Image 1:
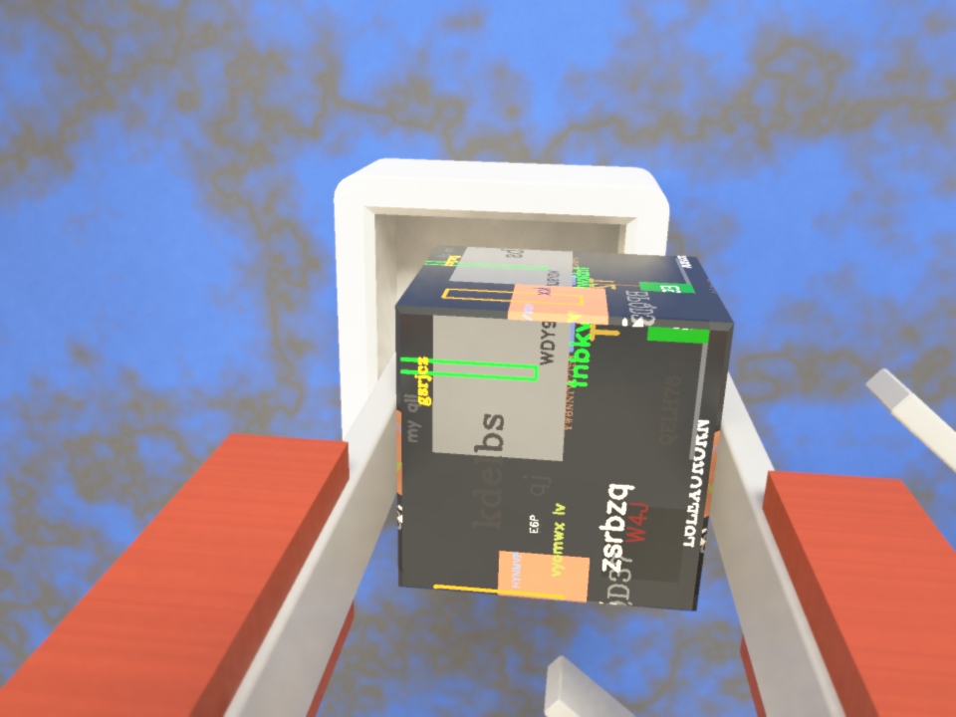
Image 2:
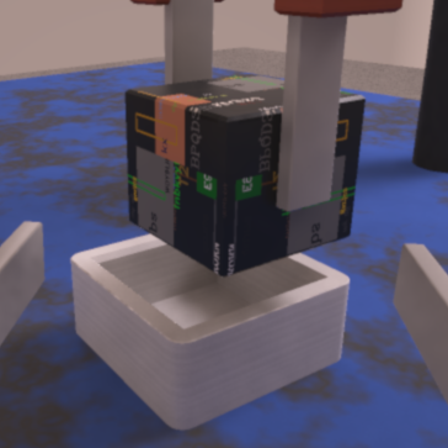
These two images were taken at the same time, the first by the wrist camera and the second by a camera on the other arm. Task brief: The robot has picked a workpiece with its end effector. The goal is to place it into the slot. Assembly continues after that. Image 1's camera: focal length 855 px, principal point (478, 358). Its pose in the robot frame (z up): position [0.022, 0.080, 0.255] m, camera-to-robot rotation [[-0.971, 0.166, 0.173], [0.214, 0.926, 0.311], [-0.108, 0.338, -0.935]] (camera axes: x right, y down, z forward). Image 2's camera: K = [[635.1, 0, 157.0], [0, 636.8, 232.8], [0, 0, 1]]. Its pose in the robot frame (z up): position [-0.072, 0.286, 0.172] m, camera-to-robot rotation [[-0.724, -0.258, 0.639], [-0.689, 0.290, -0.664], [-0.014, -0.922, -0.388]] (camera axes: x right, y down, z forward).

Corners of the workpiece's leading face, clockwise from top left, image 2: (133, 223), (245, 195), (345, 238), (223, 277)
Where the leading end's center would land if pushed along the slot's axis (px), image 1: (559, 340)
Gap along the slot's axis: 17.9 mm
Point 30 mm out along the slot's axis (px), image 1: (479, 393)
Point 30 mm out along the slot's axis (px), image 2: (205, 182)
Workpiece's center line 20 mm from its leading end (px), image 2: (238, 168)
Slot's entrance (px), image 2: (204, 266)
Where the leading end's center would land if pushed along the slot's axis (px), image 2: (233, 282)
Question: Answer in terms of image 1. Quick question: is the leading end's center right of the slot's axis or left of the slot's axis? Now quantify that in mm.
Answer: Right, 14.1 mm
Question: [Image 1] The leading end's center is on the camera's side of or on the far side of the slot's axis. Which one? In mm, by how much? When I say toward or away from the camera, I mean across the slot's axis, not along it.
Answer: Camera's side, 2.8 mm
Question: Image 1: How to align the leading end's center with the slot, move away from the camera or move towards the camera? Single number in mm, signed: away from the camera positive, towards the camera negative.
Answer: 2.8
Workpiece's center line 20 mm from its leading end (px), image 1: (556, 409)
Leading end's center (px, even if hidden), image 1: (558, 369)
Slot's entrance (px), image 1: (494, 341)
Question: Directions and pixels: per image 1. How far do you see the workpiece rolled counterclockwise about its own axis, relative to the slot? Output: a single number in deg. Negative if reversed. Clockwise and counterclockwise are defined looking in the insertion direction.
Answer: 0
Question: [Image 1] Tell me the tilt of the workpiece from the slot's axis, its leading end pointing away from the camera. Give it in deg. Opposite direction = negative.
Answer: 0
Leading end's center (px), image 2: (235, 230)
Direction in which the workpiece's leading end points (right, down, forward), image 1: [0.11, -0.34, 0.93]
